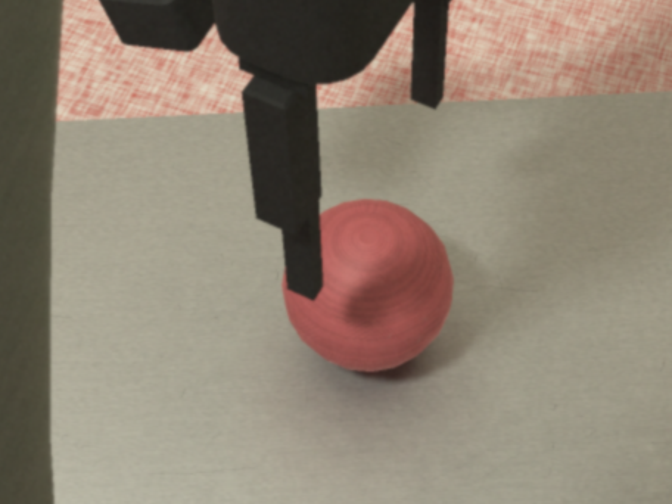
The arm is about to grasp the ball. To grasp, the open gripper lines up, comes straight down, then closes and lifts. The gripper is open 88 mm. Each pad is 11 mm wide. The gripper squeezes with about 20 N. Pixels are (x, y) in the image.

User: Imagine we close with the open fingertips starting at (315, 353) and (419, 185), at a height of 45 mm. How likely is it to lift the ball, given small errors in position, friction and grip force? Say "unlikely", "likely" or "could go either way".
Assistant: could go either way
